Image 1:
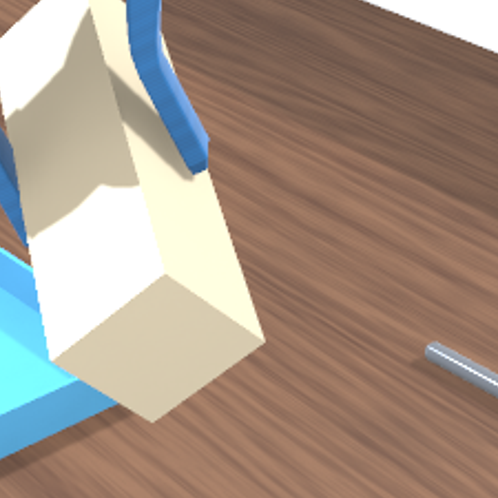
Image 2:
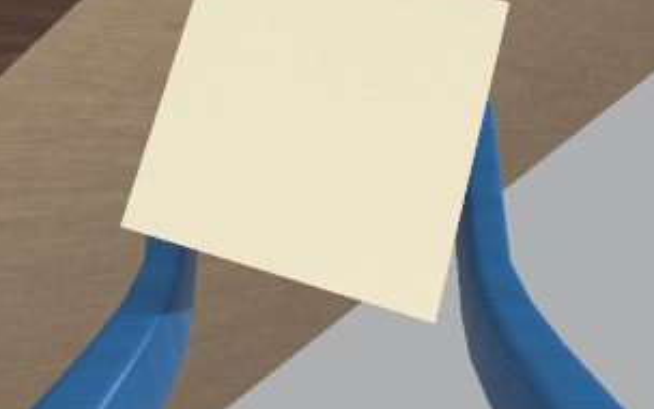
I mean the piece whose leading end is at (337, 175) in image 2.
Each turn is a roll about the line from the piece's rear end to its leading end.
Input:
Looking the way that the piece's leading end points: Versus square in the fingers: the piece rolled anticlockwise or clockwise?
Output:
clockwise
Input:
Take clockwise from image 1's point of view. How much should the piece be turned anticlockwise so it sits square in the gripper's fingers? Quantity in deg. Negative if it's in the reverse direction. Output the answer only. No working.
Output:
-16
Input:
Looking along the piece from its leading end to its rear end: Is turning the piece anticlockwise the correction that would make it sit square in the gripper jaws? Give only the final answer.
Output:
no
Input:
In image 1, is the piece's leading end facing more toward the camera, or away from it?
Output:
toward
